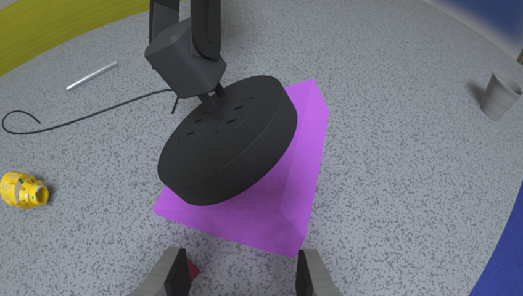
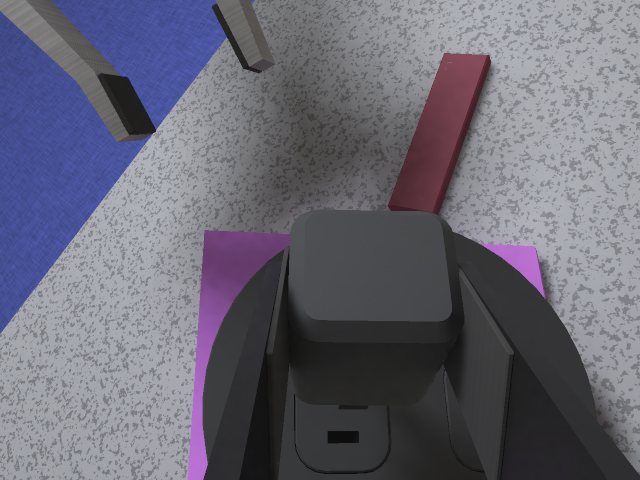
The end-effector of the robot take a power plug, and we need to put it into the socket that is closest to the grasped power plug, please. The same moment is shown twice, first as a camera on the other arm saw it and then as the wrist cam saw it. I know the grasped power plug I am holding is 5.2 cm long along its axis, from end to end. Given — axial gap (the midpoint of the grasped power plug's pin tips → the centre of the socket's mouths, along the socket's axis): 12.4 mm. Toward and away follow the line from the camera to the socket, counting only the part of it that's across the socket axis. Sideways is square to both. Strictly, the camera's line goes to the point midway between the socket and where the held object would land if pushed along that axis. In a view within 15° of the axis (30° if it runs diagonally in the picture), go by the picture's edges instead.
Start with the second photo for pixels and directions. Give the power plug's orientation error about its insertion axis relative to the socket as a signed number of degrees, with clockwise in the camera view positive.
2°
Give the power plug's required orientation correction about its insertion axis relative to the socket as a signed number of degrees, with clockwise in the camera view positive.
-2°
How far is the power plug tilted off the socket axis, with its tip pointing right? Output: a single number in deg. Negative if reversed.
+7
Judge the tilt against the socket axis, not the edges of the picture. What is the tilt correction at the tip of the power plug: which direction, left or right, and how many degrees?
Left, 7°
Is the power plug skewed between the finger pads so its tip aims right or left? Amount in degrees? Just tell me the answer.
Left, 2 deg
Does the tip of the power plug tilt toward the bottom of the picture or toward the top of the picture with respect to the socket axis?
Down
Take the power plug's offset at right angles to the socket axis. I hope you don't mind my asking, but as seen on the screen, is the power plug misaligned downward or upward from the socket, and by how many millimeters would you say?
Upward, 5 mm
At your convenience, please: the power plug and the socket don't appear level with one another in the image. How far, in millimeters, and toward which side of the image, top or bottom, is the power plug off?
Toward the top, 5 mm
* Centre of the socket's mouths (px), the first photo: [234, 114]
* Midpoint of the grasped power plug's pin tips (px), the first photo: [220, 104]
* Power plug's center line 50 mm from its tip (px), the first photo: [168, 35]
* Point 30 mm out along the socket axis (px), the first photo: [205, 76]
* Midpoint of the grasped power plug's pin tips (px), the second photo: [351, 378]
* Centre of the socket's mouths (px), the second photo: [342, 409]
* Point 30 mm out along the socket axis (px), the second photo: [371, 382]
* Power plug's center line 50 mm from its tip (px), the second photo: [374, 270]
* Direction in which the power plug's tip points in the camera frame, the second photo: [-0.03, 0.53, 0.85]
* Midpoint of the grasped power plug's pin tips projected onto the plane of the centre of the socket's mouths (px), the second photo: [341, 389]
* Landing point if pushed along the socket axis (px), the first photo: [232, 119]
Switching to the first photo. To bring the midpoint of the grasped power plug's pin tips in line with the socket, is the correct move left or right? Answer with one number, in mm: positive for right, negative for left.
+3
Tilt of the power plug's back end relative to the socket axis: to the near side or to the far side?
Near side
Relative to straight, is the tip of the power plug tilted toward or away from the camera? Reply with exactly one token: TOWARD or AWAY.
AWAY
